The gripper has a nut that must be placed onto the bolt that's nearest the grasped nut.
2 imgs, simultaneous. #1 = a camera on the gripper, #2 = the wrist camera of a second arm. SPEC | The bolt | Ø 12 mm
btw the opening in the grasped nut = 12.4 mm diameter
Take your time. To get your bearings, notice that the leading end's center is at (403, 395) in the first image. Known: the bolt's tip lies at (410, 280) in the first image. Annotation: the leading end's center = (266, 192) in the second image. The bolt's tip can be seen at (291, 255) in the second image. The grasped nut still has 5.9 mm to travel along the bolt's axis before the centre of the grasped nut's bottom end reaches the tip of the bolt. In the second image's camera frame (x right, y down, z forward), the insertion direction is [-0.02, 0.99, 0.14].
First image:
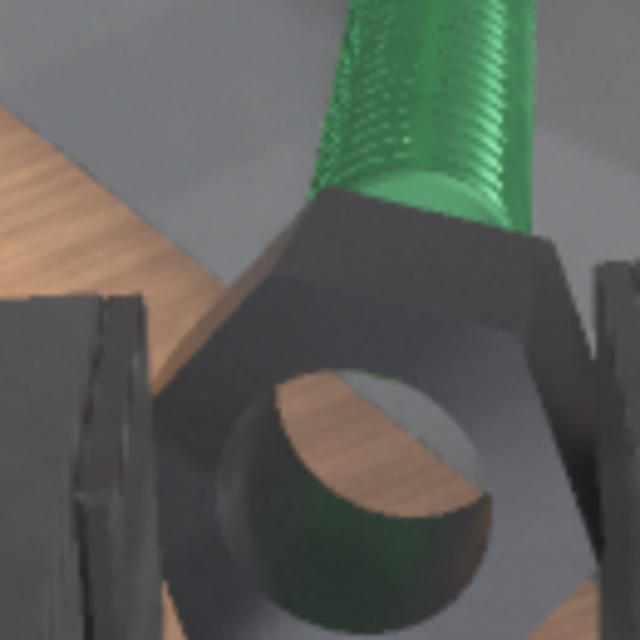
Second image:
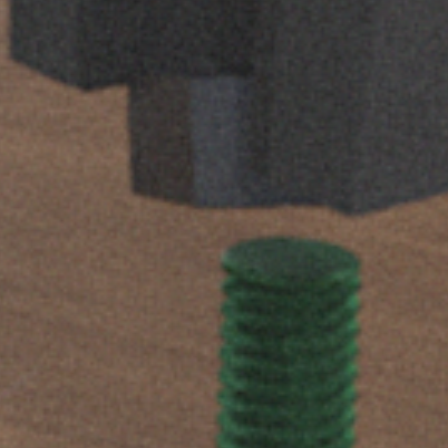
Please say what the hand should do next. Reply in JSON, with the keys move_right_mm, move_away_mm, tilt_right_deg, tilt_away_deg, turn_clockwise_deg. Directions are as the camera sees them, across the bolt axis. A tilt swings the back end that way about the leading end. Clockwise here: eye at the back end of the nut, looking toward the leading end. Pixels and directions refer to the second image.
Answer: {"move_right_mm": 2.2, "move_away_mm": 1.9, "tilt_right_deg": 4, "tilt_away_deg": -9, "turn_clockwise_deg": 0}
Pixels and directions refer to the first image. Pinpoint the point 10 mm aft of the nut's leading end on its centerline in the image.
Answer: (354, 501)
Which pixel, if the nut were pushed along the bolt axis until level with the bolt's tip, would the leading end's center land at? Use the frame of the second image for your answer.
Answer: (264, 261)
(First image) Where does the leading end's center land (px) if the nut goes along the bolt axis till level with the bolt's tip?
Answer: (410, 334)
